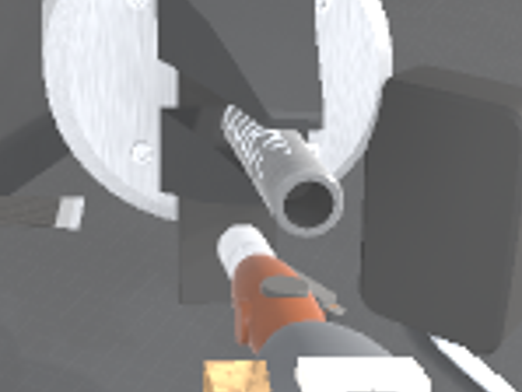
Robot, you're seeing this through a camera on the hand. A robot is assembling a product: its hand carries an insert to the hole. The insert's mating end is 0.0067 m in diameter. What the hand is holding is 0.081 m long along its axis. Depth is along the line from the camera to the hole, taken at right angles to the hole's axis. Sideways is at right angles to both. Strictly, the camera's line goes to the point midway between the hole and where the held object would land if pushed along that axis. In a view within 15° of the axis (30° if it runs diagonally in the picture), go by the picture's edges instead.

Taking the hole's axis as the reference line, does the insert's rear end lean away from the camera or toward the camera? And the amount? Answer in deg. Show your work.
If it were straight, the insert would be seen about 29° from end-on
It's seen about 24° from end-on
Its rear end leans 29 - 24 = 5° toward the camera, so its tip points away from the camera
Final answer: Toward, 5°
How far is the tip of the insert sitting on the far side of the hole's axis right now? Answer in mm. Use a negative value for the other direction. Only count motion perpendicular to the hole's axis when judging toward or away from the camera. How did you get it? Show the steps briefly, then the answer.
Tip at (241, 246), hole at (308, 204)
Gap along the axis ≈ 0.4 mm
Pushed straight in, it lands at (240, 245)
Its miss has a component of 5.0 px away from the camera
Scale that way ≈ 6.38 px/mm
Offset = 5.0 / 6.38 = 0.8 mm
Final answer: +0.8
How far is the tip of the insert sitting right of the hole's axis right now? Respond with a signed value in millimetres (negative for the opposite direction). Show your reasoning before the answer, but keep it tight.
Tip at (241, 246), hole at (308, 204)
Gap along the axis ≈ 0.4 mm
Pushed straight in, it lands at (240, 245)
Its miss has a component of 79.2 px left
Scale that way ≈ 7.05 px/mm
Offset = 79.2 / 7.05 = 11.2 mm
Final answer: -11.2
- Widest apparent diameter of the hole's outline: 51 px
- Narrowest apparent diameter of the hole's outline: 47 px
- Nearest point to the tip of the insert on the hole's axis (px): (309, 206)
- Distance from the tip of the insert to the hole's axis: 11.3 mm
